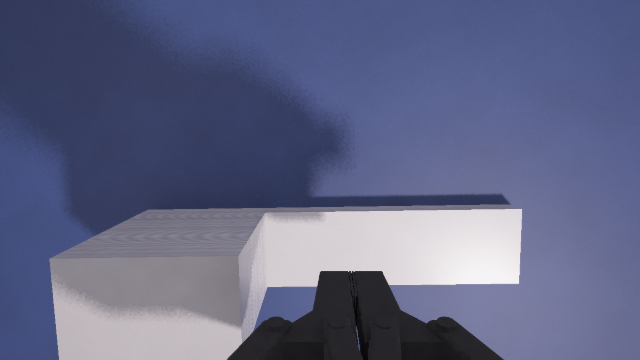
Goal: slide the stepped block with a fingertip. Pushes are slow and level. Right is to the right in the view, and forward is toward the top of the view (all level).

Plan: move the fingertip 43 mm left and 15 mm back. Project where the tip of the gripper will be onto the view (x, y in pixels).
(218, 330)

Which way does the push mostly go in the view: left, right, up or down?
left

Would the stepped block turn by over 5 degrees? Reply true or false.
true
